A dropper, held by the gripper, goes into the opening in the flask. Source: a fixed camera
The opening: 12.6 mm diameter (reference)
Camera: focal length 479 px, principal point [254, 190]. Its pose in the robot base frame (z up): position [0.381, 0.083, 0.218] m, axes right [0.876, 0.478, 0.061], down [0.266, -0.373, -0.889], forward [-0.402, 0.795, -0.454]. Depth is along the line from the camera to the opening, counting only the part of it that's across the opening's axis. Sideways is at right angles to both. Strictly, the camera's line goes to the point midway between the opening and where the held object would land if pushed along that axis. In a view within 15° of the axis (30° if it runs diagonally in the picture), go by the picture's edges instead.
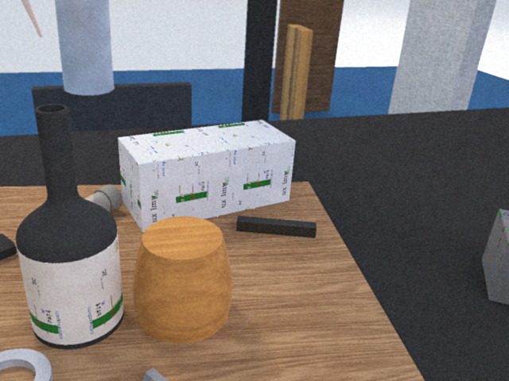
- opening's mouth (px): [51, 108]
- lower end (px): [41, 36]
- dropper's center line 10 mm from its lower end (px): [32, 16]
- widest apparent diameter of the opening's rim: 27 px
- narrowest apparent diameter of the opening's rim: 7 px
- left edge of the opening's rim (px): [37, 109]
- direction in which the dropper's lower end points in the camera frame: [0.12, 0.73, 0.67]
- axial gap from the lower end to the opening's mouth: 35.1 mm
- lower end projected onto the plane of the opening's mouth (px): [50, 108]

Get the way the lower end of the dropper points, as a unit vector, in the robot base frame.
[0.04, 0.32, -0.95]

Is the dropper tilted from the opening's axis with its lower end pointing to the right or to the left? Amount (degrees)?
right, 16°

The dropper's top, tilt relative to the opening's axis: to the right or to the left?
left

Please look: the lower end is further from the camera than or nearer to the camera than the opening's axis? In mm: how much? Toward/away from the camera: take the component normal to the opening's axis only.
0.0 mm

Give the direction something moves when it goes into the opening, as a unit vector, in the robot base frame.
[0.00, 0.00, -1.00]

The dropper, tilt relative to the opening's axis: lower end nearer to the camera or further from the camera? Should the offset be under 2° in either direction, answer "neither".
further
